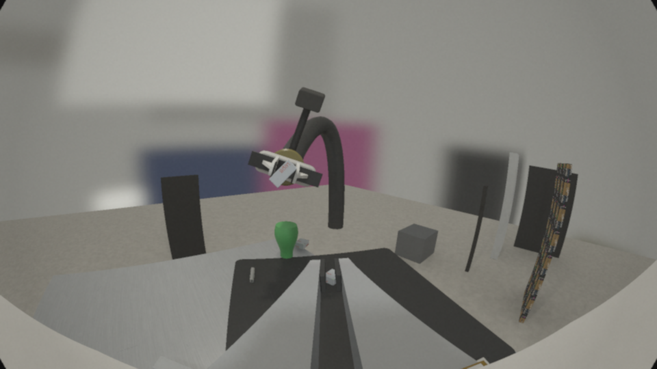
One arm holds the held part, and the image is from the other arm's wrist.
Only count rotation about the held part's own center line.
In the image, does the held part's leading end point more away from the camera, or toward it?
Toward
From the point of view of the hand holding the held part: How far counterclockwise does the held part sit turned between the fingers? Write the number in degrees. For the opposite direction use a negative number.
27
